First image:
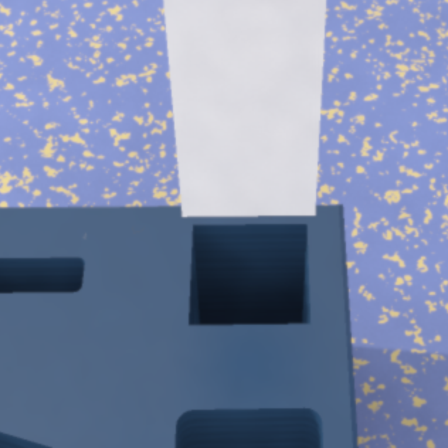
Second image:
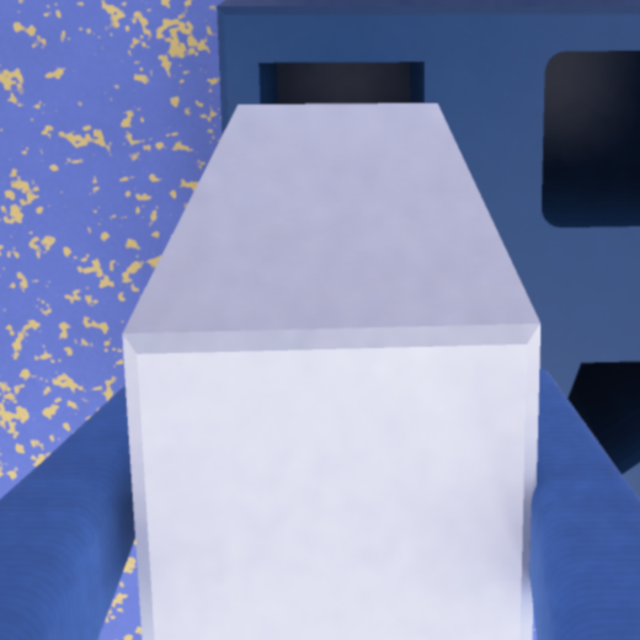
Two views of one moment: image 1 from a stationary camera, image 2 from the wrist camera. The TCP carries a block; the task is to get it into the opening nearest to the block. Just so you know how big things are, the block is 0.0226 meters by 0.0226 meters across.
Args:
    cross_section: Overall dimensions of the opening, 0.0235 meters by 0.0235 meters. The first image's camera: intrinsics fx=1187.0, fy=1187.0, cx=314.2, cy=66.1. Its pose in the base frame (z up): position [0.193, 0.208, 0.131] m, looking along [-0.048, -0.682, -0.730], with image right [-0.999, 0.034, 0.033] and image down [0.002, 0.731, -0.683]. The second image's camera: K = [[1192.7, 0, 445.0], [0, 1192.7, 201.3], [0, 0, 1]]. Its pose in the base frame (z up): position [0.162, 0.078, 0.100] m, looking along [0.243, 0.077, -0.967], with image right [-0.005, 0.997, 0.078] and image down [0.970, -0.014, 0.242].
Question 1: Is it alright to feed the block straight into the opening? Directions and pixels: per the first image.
Yes. It's lined up and straight, so slide it straight in.
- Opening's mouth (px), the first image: [249, 272]
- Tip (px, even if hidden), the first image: [249, 166]
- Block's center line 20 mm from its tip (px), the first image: [247, 92]
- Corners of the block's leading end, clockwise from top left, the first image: [192, 121], [306, 121], [309, 214], [187, 215]
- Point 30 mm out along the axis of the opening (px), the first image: [248, 180]
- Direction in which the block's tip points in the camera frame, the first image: [-0.03, 0.68, 0.73]
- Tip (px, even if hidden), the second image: [340, 198]
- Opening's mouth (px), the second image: [343, 143]
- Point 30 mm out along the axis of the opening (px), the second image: [342, 191]
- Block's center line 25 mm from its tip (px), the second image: [339, 261]
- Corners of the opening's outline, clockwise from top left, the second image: [258, 62], [424, 61], [424, 220], [263, 222]
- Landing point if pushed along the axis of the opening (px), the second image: [341, 142]
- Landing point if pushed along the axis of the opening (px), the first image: [250, 271]

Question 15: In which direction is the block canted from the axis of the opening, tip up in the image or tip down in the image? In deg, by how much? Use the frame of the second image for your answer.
0°
